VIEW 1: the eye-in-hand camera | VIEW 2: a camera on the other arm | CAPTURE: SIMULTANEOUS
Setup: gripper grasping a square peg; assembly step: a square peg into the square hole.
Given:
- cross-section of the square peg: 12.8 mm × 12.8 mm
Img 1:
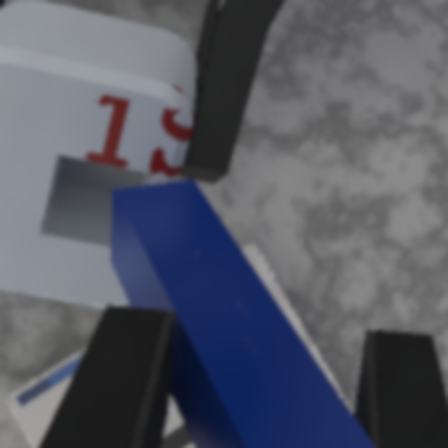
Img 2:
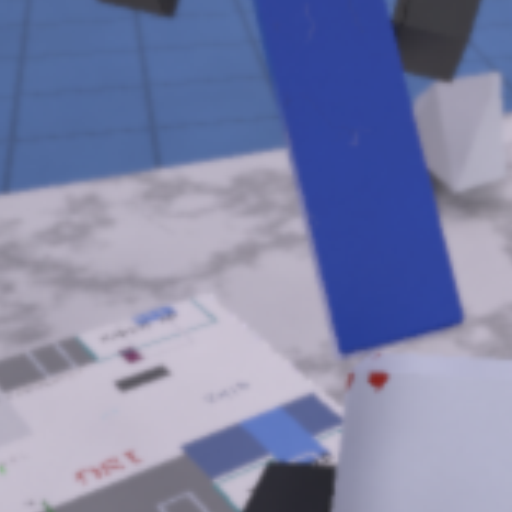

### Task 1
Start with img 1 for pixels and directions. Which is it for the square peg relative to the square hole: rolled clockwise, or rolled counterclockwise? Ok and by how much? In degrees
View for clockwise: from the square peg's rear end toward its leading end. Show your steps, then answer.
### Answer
Across its leading end, its midline runs from (113, 224) to (188, 213)
Matched to the square hole, that would run from (114, 218) to (187, 220)
So it's rolled about 11° counterclockwise
So: 11° counterclockwise
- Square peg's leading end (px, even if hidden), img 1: (151, 219)
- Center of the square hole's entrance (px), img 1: (95, 204)
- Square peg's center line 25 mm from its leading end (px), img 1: (203, 311)
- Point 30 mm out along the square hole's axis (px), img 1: (67, 325)
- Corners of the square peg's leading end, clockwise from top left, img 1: (114, 190), (190, 180), (186, 246), (112, 258)
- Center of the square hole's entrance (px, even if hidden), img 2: (482, 373)
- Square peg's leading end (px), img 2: (398, 343)
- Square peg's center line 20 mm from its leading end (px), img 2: (354, 158)
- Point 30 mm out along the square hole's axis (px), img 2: (505, 98)
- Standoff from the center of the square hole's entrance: 2.5 mm
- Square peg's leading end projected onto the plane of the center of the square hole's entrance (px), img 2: (396, 367)
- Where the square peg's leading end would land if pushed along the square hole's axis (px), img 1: (152, 210)

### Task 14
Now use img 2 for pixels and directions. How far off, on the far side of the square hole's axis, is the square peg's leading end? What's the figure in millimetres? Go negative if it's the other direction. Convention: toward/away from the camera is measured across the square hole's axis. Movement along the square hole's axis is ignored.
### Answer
-0.2
